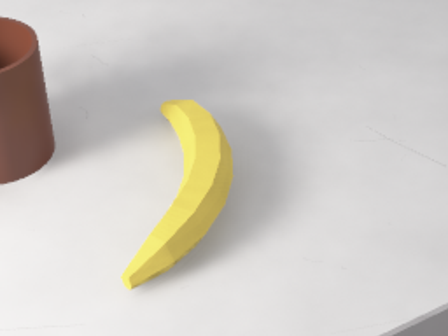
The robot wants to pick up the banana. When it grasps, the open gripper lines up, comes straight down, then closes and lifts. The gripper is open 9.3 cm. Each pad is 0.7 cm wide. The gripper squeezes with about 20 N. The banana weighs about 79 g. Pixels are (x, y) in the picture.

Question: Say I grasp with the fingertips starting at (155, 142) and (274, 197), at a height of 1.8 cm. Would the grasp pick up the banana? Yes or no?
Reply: No
